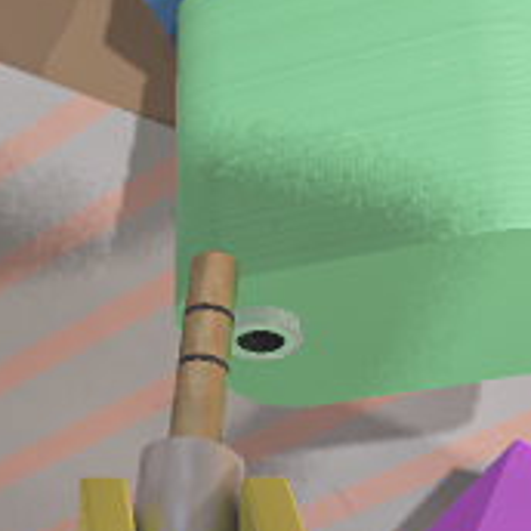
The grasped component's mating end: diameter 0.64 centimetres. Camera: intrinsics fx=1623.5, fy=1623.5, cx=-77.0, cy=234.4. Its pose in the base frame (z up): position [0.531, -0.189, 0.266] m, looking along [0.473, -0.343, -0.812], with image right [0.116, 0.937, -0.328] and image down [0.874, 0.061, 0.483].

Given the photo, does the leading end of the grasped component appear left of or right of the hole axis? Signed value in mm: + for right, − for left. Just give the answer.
-6
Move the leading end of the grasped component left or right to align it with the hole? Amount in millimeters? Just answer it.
right, 6 mm
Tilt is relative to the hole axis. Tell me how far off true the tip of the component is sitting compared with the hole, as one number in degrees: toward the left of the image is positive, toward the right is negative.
-5.3°
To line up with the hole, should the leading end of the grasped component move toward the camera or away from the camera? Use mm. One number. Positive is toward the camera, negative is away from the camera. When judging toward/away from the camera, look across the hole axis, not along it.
-30
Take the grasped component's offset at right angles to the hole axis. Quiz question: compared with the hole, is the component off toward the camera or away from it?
Toward it
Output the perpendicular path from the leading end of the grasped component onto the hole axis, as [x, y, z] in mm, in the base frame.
[26.3, 2.9, -15.3]
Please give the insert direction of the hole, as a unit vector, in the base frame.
[-0.49, -0.14, -0.86]
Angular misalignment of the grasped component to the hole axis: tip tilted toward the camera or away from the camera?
away
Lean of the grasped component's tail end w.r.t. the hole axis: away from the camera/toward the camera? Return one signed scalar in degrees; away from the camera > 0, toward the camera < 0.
-6.0
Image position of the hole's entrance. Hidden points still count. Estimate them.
(260, 341)
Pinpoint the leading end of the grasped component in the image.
(215, 260)
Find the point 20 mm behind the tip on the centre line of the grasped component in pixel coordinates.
(200, 392)
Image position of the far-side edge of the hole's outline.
(260, 352)
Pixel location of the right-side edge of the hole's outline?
(285, 341)
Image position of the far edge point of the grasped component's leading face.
(215, 271)
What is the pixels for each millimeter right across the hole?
7.0
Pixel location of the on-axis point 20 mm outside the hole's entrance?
(263, 469)
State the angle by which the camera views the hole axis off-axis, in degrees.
61.9°
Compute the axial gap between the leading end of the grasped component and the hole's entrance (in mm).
4 mm
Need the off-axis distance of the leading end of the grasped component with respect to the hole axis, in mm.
31 mm
